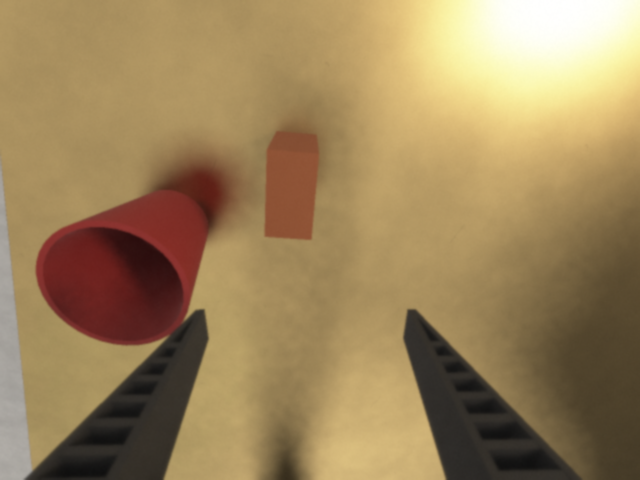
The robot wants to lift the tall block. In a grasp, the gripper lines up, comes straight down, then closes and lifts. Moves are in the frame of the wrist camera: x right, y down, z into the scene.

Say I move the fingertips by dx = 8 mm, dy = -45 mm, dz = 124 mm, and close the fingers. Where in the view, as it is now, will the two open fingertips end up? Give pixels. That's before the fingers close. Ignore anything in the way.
(277, 214) and (373, 215)

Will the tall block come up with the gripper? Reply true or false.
false
